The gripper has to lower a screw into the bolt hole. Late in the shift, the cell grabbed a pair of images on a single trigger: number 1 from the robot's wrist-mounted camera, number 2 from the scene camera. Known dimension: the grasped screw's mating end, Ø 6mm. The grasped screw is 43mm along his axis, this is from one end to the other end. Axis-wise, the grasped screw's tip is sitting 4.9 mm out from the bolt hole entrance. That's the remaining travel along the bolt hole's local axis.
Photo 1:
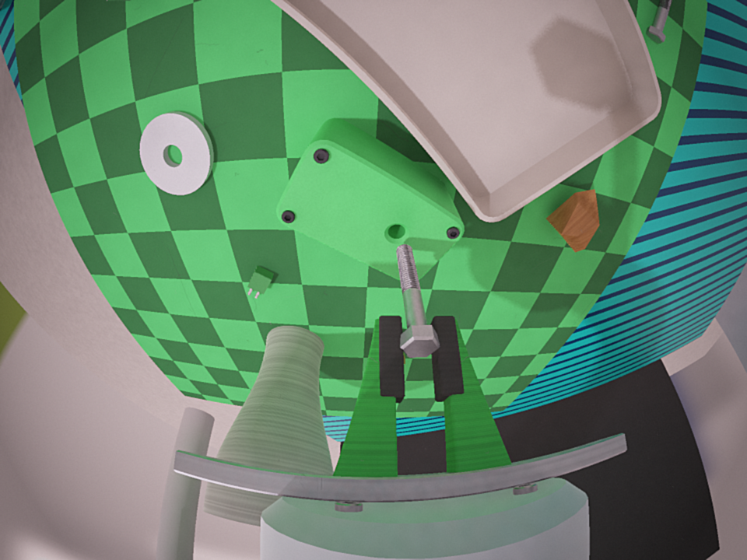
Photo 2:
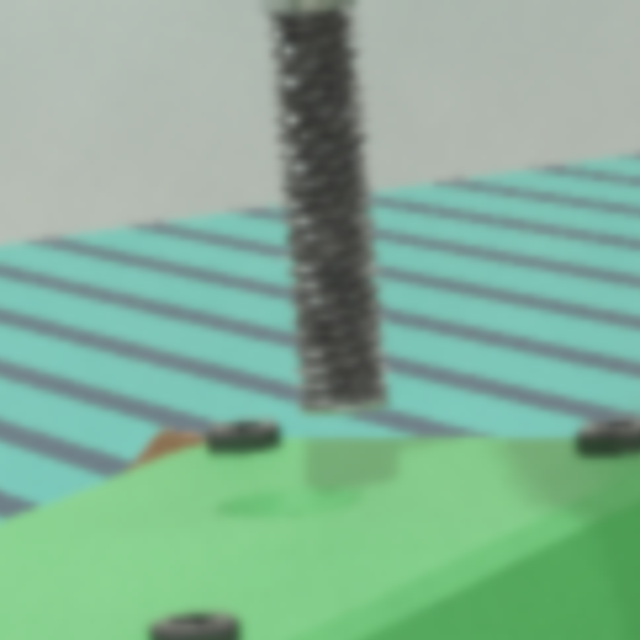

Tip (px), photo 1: (404, 250)
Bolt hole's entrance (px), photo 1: (396, 233)
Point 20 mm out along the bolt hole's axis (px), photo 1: (400, 269)
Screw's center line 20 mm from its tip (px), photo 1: (410, 287)
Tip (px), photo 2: (344, 407)
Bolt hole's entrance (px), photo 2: (290, 503)
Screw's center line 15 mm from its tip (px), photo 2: (322, 149)
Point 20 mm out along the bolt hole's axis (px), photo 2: (265, 158)
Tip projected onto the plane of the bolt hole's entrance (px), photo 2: (350, 489)
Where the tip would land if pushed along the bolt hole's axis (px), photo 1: (403, 242)
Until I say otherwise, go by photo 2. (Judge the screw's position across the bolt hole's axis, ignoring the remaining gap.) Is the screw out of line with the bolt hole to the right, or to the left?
right
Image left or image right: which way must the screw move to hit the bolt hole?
Image left
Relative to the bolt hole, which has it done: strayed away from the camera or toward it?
away
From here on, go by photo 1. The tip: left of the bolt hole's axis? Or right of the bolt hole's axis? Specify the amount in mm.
Right, 1.9 mm
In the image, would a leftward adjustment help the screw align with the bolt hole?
Yes
